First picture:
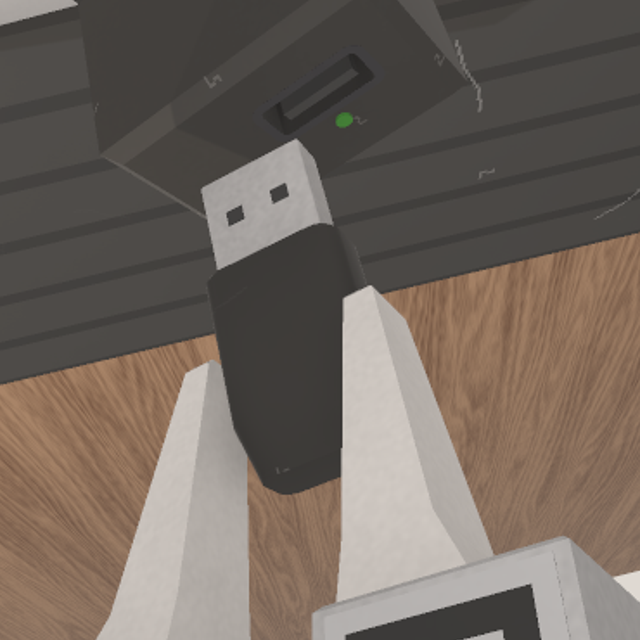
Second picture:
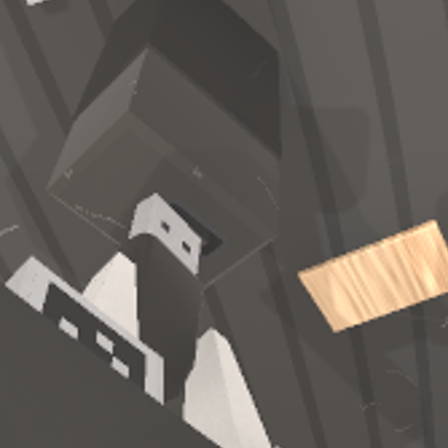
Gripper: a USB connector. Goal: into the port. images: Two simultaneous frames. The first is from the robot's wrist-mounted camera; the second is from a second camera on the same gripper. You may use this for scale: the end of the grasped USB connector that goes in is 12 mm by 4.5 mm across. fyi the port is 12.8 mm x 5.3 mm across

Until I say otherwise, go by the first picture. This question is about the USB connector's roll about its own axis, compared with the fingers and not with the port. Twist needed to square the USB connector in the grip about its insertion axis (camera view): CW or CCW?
CCW

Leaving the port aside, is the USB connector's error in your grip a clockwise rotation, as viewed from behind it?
Yes

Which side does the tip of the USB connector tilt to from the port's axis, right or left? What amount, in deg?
0°

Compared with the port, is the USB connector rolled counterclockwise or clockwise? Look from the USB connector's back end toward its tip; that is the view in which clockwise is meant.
Clockwise

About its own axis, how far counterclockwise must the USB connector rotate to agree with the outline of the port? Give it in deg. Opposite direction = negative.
8

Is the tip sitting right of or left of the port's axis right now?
Left

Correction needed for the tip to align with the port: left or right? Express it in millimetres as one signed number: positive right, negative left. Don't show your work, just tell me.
8.7
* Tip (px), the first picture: (257, 173)
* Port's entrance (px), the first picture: (317, 95)
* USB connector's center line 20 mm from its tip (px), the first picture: (296, 330)
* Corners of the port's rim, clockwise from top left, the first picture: (259, 115), (352, 51), (377, 76), (286, 136)
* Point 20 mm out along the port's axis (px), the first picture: (362, 237)
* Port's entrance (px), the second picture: (189, 230)
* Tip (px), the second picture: (169, 222)
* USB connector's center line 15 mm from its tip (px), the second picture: (158, 281)
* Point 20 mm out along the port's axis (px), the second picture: (178, 305)
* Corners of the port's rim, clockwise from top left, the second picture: (154, 217), (173, 201), (224, 242), (204, 257)
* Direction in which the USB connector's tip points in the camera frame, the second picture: [0.15, -0.65, 0.74]
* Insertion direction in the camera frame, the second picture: [0.14, -0.66, 0.74]
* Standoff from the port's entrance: 8.6 mm
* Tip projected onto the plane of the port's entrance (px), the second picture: (174, 192)
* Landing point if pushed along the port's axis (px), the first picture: (242, 114)

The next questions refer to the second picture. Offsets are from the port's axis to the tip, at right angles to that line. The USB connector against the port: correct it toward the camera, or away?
away

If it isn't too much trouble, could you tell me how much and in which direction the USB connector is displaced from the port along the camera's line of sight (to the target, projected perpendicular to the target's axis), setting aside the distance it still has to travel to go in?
7.9 mm toward the camera
